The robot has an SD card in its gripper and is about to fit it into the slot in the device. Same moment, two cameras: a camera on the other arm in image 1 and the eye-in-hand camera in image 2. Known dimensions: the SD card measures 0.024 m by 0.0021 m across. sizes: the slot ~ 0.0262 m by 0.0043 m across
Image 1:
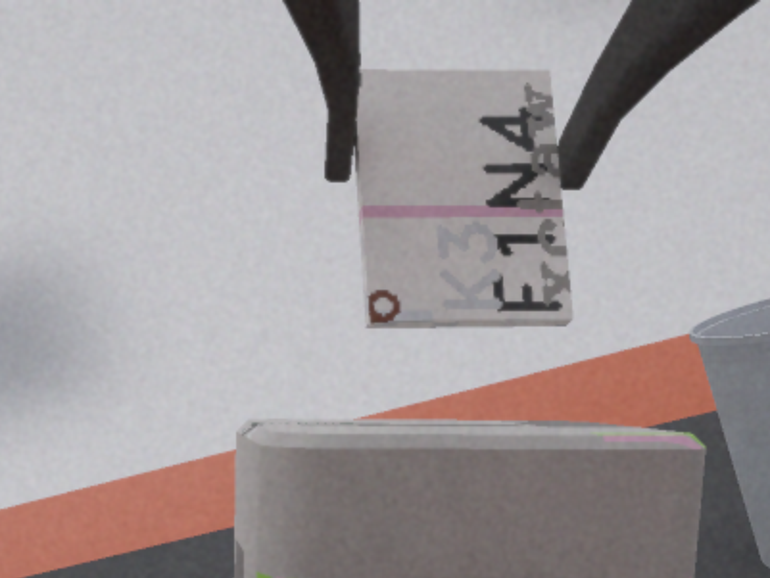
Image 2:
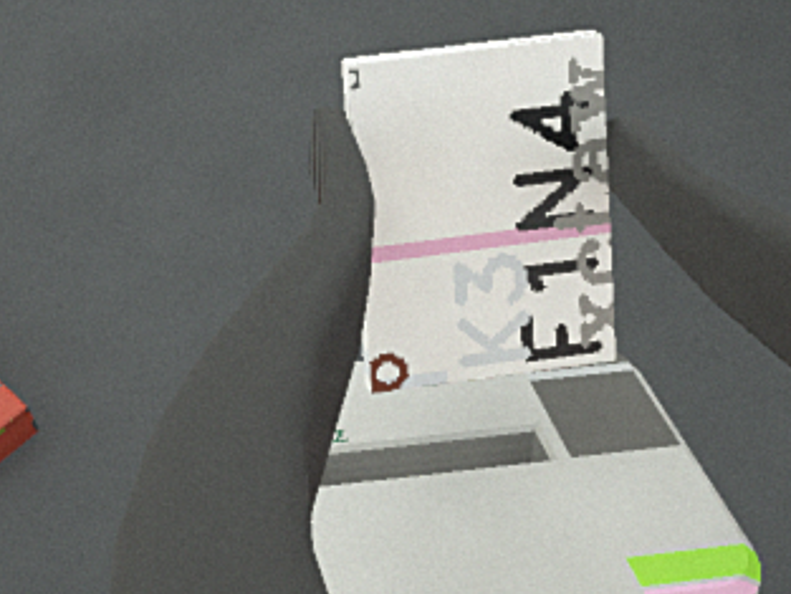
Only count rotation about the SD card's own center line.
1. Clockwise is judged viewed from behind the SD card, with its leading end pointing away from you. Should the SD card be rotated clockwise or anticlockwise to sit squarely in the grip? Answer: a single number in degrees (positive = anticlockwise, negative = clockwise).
-9
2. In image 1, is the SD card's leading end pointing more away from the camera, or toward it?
Toward
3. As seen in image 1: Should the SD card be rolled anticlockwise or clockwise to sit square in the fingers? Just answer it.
Anticlockwise
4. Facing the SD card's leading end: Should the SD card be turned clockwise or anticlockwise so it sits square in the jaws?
Anticlockwise
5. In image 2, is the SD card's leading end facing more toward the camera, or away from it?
Away
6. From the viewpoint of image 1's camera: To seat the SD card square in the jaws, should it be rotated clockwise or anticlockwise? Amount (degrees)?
9° anticlockwise
